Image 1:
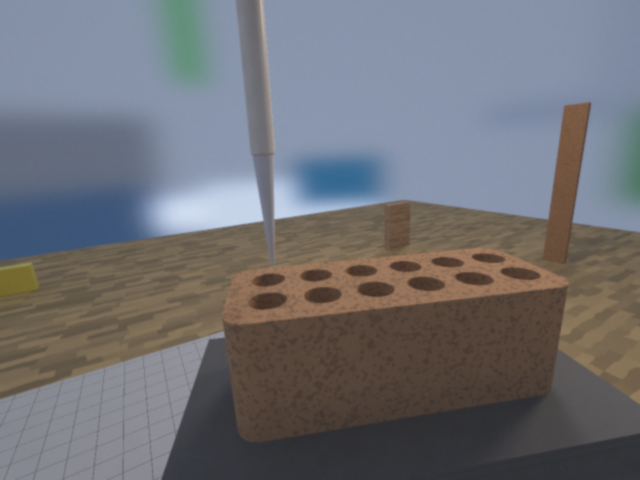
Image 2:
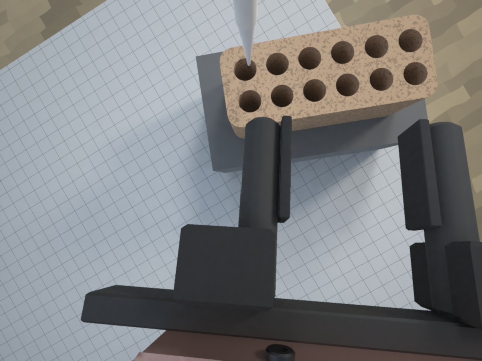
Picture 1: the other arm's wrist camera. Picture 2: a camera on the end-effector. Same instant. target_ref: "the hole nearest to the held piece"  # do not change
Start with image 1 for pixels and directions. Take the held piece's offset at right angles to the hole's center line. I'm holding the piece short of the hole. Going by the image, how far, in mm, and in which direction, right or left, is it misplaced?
2.8 mm, right
